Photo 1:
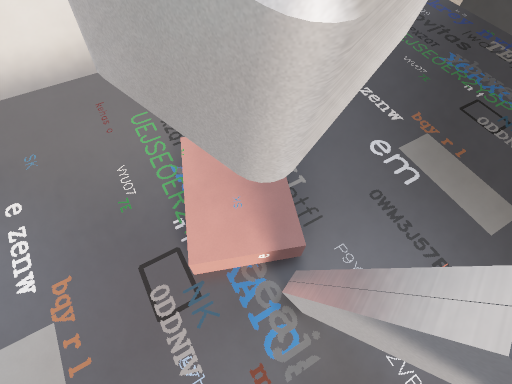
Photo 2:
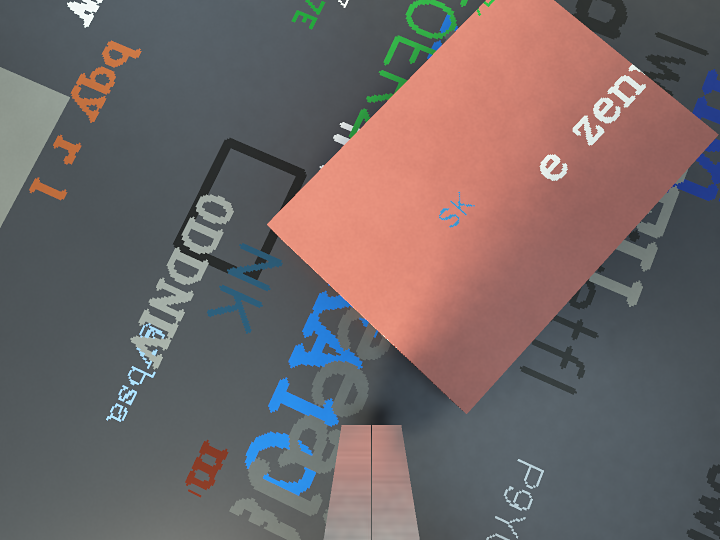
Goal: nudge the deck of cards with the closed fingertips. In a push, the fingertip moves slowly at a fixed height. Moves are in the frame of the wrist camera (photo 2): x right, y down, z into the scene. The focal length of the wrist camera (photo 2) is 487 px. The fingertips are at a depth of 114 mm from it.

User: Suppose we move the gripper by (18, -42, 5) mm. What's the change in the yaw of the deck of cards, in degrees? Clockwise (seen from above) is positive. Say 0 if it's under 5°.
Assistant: 0

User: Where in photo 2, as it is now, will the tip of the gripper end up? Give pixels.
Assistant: (445, 266)

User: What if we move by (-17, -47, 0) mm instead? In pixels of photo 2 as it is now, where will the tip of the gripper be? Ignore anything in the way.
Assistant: (300, 246)

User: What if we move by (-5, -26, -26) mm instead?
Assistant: (349, 357)

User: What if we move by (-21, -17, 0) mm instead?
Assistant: (280, 375)

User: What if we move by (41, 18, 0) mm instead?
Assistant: (547, 525)
